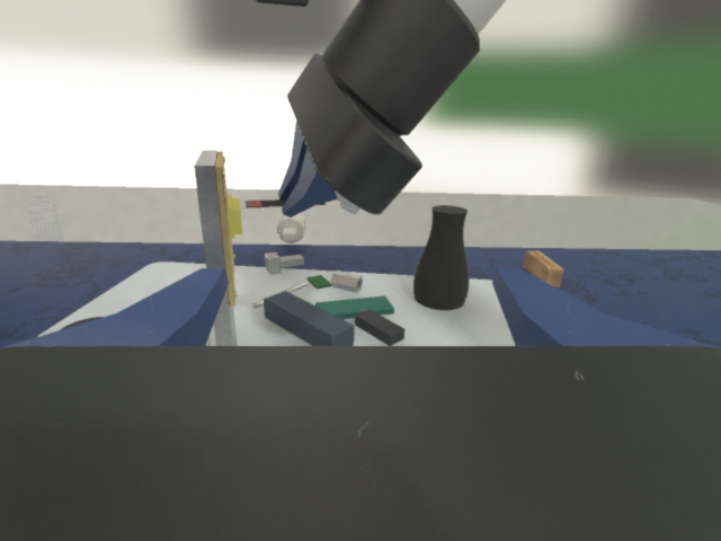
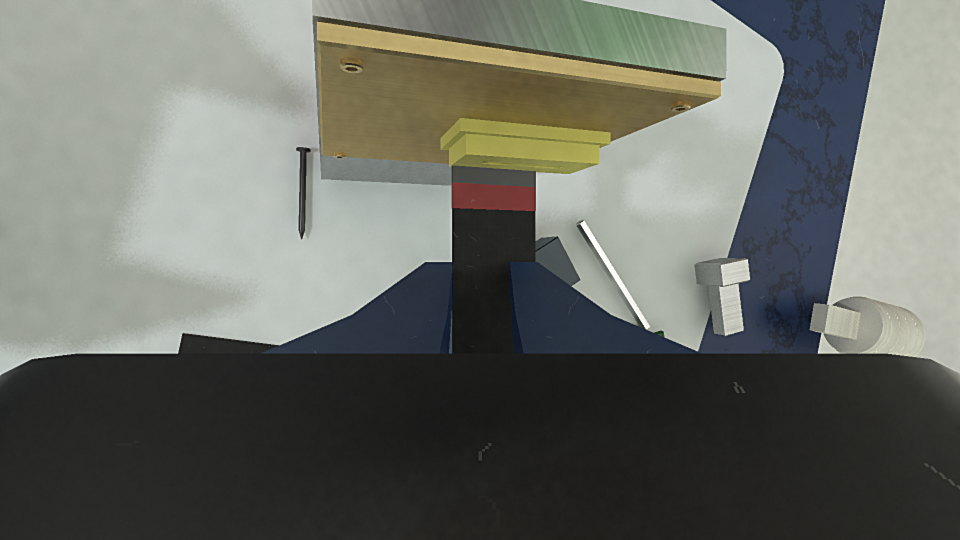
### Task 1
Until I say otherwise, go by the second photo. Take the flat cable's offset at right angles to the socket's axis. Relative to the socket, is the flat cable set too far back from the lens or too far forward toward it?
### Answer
Too far forward toward the lens, 14.0 mm.
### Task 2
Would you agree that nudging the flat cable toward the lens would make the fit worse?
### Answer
Yes
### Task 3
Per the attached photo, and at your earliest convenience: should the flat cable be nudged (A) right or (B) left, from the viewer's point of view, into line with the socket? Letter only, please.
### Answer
A
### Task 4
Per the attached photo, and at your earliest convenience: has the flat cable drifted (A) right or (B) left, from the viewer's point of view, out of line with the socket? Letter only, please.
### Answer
B
